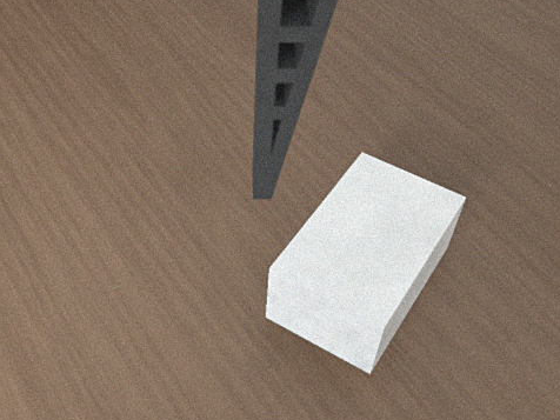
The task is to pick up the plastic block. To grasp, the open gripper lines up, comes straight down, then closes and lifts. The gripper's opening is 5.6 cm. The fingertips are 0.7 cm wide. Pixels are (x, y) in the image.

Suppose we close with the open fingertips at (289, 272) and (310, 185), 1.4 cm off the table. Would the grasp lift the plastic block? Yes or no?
No
